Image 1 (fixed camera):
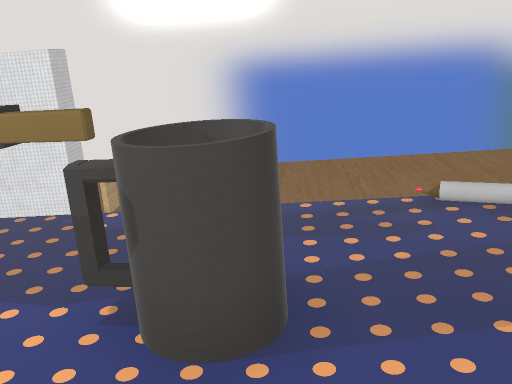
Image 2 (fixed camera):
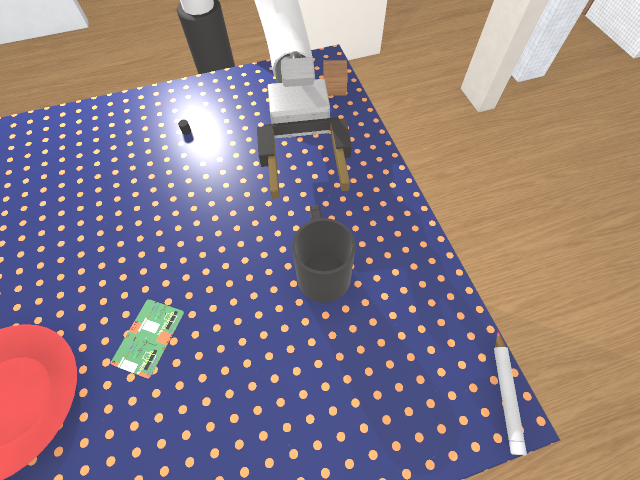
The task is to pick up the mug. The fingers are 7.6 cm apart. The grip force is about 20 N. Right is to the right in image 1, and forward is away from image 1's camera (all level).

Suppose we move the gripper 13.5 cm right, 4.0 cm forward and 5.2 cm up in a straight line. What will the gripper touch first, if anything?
Nothing
